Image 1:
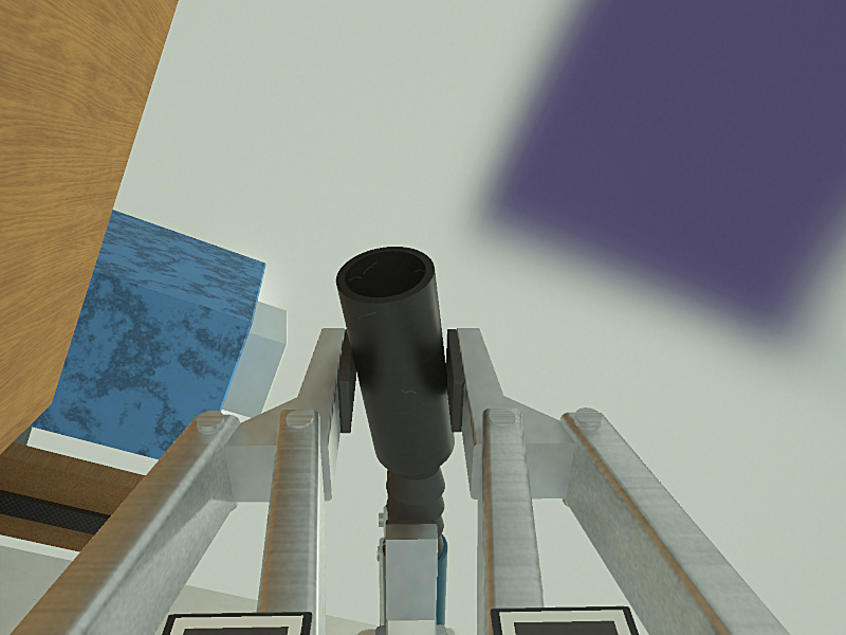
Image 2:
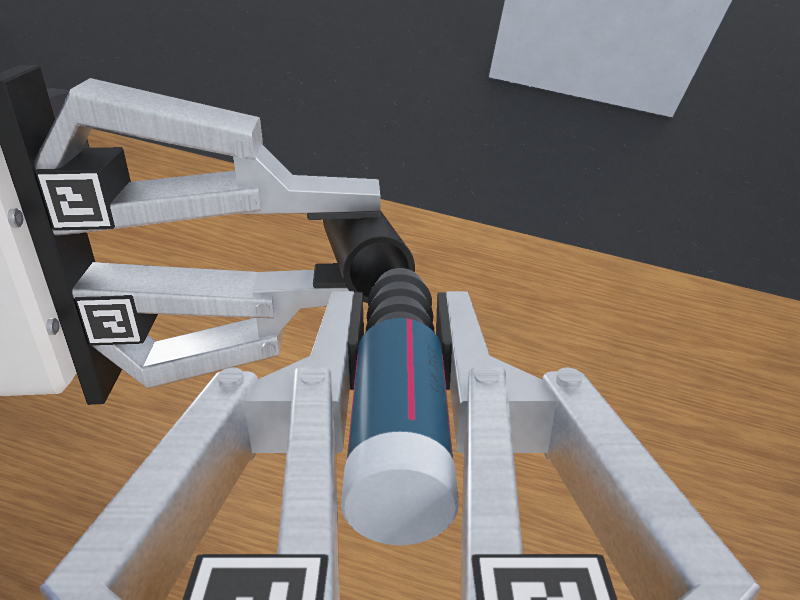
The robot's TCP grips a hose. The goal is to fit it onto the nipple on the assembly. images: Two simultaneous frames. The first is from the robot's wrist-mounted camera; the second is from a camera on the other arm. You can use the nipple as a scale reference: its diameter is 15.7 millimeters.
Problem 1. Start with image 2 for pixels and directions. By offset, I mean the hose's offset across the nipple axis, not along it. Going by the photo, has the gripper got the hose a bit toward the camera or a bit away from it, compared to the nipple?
A bit away from the camera, 0.6 mm.
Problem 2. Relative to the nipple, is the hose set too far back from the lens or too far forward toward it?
Too far back from the lens, 0.6 mm.
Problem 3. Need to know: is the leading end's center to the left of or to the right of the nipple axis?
left
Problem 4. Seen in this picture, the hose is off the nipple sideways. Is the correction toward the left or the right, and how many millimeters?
Toward the right, 5.4 mm
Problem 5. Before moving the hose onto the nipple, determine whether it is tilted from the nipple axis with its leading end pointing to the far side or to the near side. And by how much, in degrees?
near side, 8°
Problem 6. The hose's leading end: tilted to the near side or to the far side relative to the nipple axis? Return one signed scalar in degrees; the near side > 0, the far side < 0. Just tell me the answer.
8
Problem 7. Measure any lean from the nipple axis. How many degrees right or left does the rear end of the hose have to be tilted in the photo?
12° right.
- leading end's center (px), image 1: (414, 443)
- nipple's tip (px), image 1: (415, 464)
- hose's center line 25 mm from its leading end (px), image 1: (401, 368)
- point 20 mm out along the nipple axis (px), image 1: (416, 399)
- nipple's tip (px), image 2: (399, 289)
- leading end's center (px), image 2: (379, 271)
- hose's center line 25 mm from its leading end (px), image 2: (364, 242)
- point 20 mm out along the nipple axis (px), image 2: (399, 253)
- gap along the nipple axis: 10.6 mm
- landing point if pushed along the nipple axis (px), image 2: (378, 290)
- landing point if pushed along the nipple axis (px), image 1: (414, 478)
